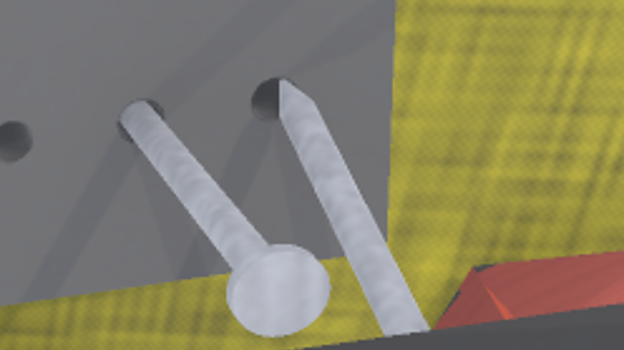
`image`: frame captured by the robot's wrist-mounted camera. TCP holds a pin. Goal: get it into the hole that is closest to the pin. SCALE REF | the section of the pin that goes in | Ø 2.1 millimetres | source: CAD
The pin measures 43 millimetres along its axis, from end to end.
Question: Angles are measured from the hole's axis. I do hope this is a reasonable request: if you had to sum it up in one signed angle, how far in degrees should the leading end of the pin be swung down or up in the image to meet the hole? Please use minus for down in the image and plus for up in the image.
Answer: -20°
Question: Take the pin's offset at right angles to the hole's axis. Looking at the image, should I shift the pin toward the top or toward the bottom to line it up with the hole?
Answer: Shift it toward the bottom of the image.
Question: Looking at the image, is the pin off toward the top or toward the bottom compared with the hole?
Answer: It's off toward the top of the image.
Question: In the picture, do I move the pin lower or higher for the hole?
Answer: Move it lower in the picture.
